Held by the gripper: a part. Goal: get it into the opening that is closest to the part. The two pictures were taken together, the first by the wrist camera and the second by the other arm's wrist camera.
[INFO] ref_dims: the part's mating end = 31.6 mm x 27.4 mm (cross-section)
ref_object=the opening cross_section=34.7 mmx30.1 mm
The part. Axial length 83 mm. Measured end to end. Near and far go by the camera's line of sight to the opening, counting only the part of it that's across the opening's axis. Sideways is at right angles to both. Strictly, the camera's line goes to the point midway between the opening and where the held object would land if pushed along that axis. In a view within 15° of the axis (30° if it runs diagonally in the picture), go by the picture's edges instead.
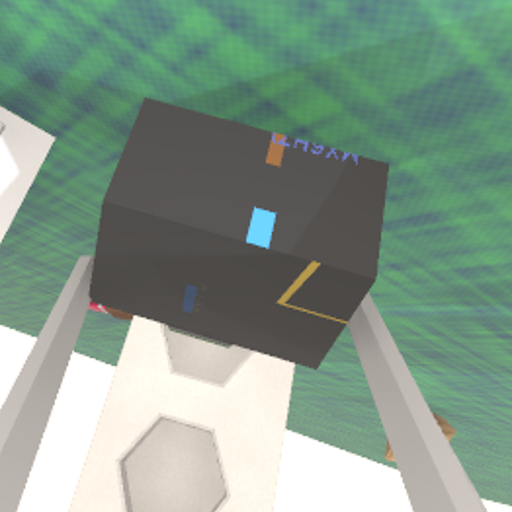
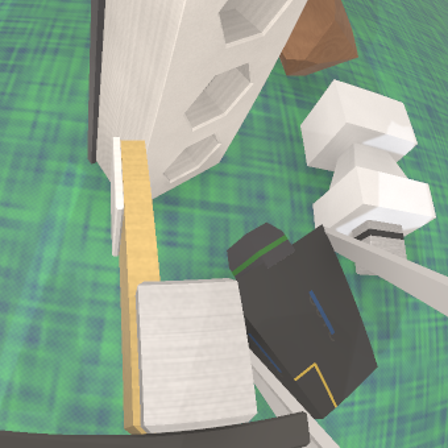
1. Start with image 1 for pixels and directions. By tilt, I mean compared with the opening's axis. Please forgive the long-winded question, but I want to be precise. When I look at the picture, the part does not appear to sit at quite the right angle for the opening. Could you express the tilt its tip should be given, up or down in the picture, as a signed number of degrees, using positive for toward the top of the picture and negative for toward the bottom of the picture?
-6°
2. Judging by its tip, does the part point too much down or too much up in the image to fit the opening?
up
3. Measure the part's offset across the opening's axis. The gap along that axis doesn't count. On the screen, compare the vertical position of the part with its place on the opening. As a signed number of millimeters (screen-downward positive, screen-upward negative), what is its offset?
-2.1 mm
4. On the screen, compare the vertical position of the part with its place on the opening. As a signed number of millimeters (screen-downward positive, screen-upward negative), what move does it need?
+2.1 mm
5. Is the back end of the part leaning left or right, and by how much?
Right, 3°
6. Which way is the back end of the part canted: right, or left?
It's canted right.
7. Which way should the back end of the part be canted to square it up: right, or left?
It should be canted left.
